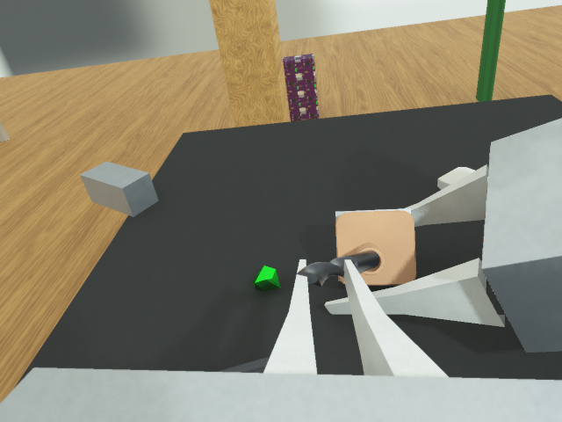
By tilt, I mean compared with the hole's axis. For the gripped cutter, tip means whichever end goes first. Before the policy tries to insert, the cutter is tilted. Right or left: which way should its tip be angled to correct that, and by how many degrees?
Left, 21 degrees
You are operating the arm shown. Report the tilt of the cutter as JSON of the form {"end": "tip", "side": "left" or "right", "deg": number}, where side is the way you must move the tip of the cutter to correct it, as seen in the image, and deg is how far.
{"end": "tip", "side": "left", "deg": 21}
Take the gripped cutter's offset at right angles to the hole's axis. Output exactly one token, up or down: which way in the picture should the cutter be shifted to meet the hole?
down
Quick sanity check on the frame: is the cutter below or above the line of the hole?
Above
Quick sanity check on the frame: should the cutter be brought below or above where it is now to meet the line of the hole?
Below
